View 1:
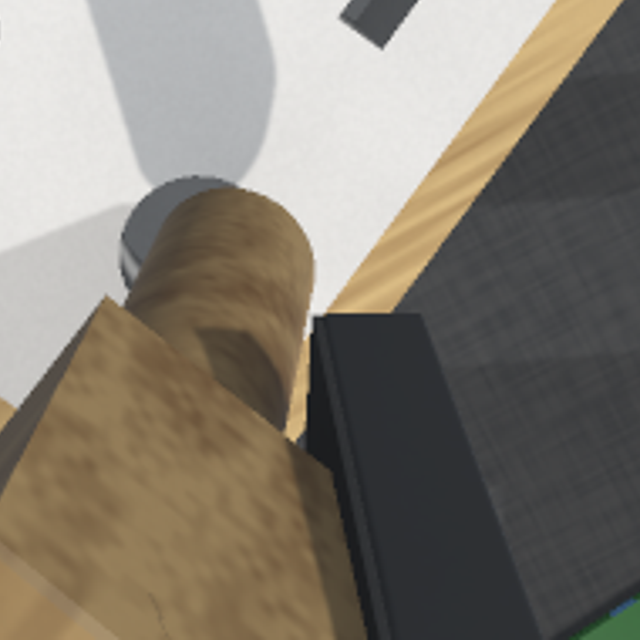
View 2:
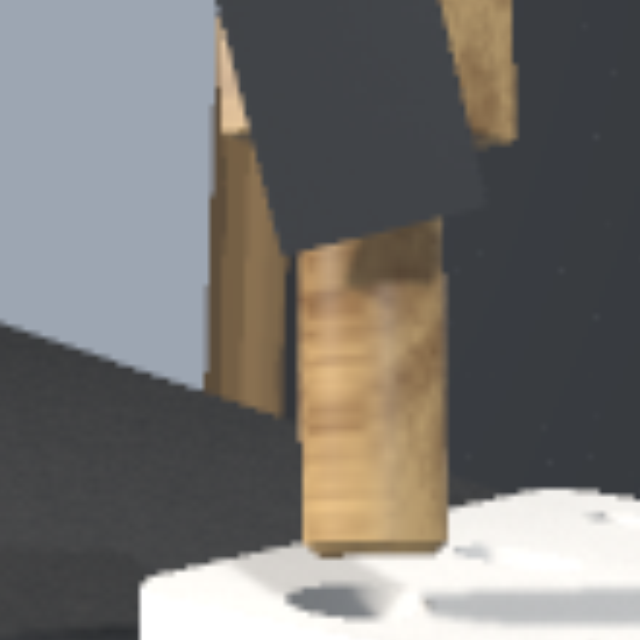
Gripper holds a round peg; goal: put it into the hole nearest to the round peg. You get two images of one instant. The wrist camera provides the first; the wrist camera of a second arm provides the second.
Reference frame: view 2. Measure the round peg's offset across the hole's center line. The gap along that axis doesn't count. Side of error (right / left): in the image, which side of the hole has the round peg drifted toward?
Right
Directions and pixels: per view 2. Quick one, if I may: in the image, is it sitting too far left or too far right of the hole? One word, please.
right
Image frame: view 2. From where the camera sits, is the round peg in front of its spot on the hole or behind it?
in front
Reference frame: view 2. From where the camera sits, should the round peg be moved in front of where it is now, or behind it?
behind
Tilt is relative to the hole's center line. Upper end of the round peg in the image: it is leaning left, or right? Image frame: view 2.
left
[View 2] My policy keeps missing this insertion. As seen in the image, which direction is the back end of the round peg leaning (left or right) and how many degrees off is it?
Left, 3.5 degrees
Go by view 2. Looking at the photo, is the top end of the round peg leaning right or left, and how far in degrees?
Left, 3.5°
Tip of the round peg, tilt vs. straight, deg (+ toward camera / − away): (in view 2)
12.7°
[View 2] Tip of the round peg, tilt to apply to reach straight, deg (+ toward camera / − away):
-12.7°
